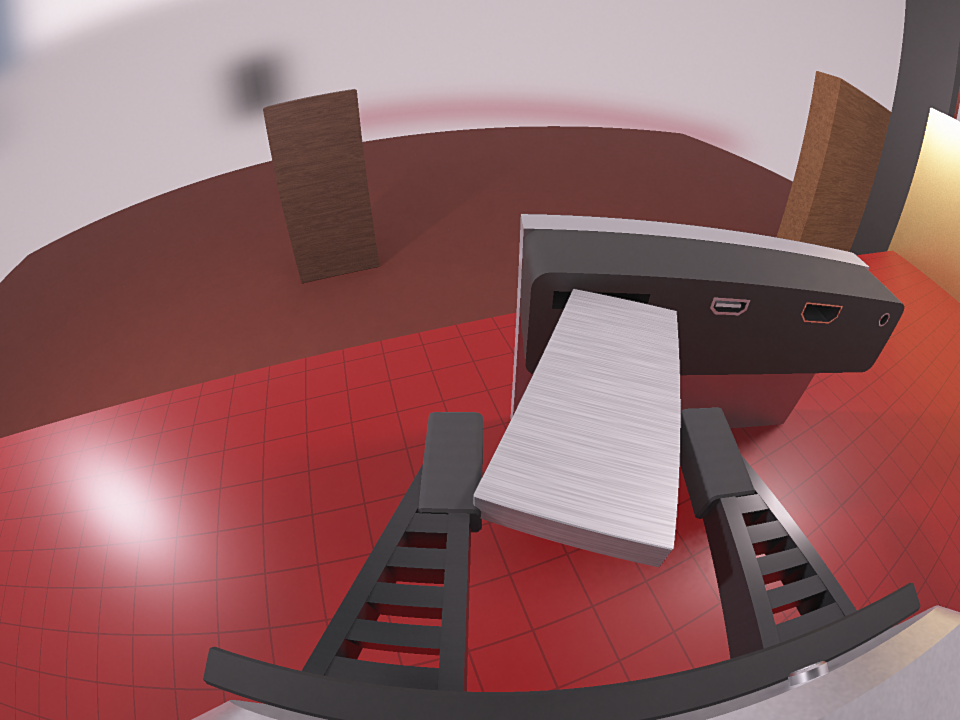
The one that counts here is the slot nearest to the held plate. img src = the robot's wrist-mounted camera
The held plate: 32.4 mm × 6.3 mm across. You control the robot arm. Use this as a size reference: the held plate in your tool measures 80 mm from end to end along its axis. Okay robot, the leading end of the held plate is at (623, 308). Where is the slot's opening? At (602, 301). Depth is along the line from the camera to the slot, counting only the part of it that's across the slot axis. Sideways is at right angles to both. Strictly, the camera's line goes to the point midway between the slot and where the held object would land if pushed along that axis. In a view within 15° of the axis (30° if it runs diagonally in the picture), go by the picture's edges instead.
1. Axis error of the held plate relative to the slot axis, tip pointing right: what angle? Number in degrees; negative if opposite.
15

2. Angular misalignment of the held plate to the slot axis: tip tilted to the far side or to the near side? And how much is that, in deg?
Far side, 16°

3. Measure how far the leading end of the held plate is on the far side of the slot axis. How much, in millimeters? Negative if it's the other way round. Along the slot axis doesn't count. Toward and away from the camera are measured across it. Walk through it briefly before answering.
Tip at (623, 308), slot at (602, 301)
Gap along the axis ≈ 9.4 mm
Pushed straight in, it lands at (615, 292)
Its miss has a component of 3.1 px to the near side
Scale that way ≈ 2.49 px/mm
Offset = 3.1 / 2.49 = 1.2 mm
Answer: -1.2

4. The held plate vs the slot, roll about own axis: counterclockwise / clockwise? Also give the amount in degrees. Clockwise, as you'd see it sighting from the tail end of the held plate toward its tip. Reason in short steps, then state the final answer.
Across its tip, its midline runs from (572, 297) to (673, 319)
Matched to the slot, that would run from (572, 297) to (673, 319)
So it's rolled about 0°
Answer: 0°

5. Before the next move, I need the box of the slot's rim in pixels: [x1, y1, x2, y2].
[551, 291, 650, 311]

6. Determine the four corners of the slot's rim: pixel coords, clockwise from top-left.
(553, 291), (650, 294), (646, 311), (551, 308)

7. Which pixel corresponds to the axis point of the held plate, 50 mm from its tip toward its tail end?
(601, 413)

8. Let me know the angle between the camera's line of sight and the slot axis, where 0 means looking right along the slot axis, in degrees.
36°

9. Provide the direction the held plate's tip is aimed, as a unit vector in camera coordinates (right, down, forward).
[0.37, -0.54, 0.76]

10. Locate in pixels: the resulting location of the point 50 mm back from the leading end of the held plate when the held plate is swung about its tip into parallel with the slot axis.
(674, 438)

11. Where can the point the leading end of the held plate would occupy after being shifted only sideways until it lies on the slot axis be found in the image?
(608, 317)
